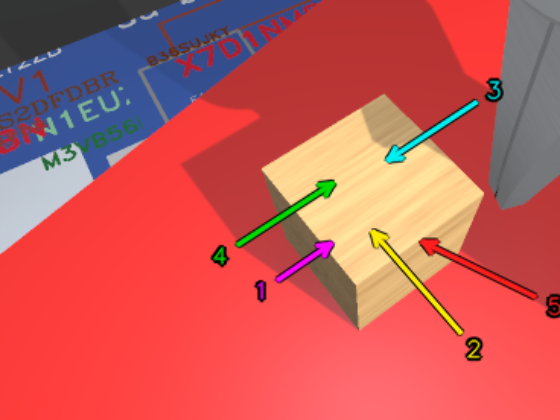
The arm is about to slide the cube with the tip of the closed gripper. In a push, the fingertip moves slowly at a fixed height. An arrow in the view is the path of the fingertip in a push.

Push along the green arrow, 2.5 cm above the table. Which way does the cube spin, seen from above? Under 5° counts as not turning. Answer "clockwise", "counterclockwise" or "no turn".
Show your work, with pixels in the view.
The push goes from [238, 244] to [332, 183].
In the view, it goes mostly right.
The center of mass is at [370, 219].
The push's line passes above the center of mass.
Pushing right, above the center of mass, turns it clockwise.
Answer: clockwise
